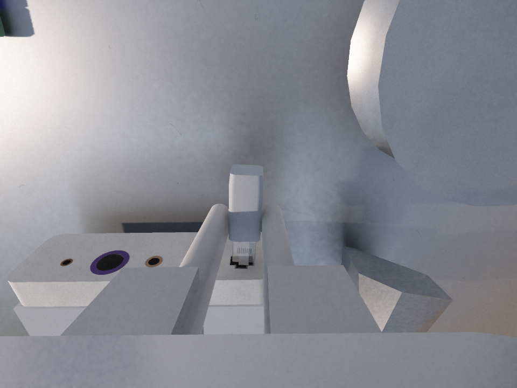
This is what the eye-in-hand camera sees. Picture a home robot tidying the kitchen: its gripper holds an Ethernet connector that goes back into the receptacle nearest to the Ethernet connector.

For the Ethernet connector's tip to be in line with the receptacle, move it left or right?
left

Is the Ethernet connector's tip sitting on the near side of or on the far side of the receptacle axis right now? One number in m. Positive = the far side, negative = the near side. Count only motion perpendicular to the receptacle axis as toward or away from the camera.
-0.0008

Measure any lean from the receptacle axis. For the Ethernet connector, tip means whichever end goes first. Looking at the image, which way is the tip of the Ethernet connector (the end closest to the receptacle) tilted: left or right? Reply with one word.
left

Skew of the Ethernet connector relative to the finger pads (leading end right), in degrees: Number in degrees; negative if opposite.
-3.7

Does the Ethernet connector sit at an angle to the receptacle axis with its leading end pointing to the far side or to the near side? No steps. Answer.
near side

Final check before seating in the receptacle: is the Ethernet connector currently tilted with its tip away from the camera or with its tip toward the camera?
It is tilted with its tip 1.7° toward the camera.
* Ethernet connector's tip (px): [243, 258]
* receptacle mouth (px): [241, 260]
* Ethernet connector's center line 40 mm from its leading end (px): [246, 188]
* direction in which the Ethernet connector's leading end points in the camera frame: [-0.05, 0.90, 0.43]
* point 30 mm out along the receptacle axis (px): [238, 212]
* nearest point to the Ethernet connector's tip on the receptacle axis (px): [241, 257]
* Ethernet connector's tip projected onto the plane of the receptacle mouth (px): [244, 261]
